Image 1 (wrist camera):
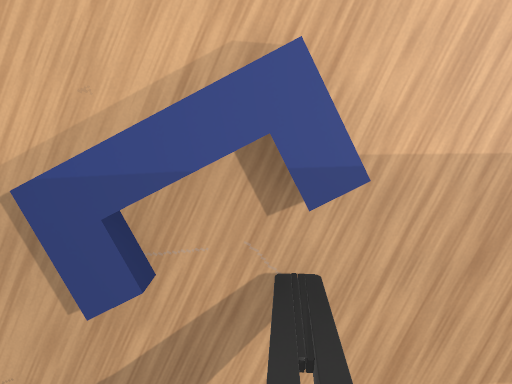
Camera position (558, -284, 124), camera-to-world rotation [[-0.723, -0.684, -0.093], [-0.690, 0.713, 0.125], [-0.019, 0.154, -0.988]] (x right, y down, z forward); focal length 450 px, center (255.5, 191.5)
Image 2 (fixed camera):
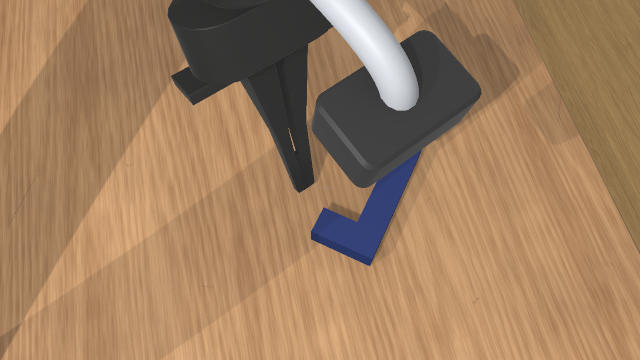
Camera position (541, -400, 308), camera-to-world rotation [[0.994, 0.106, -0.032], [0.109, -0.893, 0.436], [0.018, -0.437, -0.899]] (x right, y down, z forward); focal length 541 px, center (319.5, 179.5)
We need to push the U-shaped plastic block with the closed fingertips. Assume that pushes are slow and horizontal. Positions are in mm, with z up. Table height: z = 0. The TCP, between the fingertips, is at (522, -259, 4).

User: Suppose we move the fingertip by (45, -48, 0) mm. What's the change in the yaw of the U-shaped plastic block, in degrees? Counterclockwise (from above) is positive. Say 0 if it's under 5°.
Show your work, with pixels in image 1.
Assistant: The push goes from (297, 279) to (304, 32).
In image 1, it goes mostly up.
The center of mass is at (185, 168).
The push's line passes right of the center of mass.
Pushing up, right of the center of mass, turns it counterclockwise.
Answer: 46
